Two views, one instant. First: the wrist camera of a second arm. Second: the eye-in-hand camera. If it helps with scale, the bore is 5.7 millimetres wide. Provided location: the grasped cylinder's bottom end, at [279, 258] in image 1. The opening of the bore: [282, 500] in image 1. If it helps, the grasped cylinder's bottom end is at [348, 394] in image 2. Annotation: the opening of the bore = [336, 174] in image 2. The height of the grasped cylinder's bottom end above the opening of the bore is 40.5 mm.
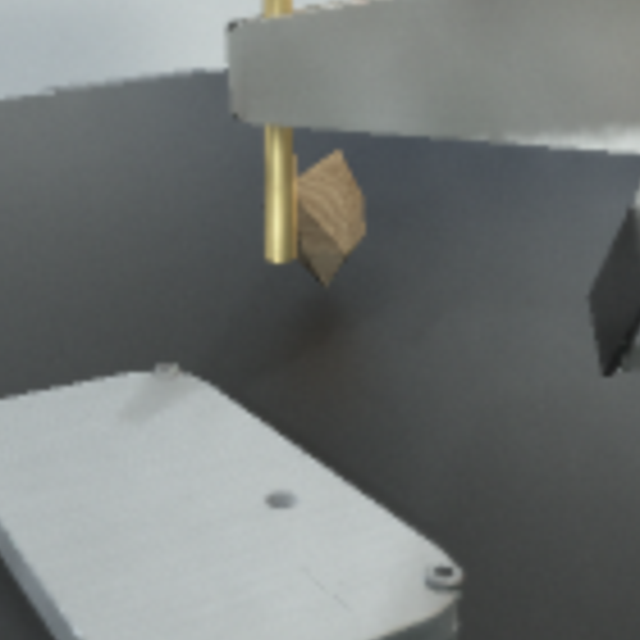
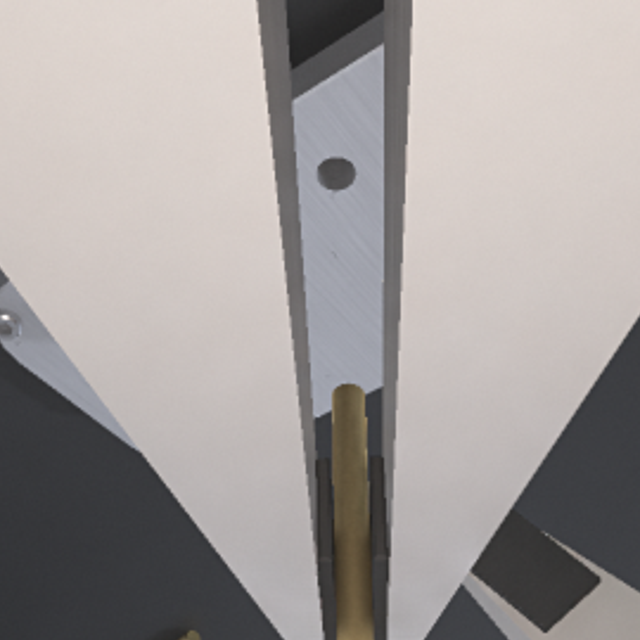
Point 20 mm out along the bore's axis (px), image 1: [281, 386]
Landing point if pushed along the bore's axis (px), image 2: [341, 174]
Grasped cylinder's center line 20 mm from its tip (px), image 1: [278, 119]

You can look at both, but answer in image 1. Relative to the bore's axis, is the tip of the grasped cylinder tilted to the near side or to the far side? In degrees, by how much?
0 degrees

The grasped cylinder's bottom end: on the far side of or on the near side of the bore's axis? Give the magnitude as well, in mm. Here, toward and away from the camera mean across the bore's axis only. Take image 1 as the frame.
Near side, 0.7 mm
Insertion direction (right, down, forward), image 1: [0.00, 0.93, 0.38]
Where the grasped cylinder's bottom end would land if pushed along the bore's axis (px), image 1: [281, 502]
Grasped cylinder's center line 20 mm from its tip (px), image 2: [352, 526]
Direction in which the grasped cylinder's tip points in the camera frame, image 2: [-0.02, -0.87, 0.50]
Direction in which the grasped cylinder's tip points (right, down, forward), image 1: [0.00, 0.93, 0.37]
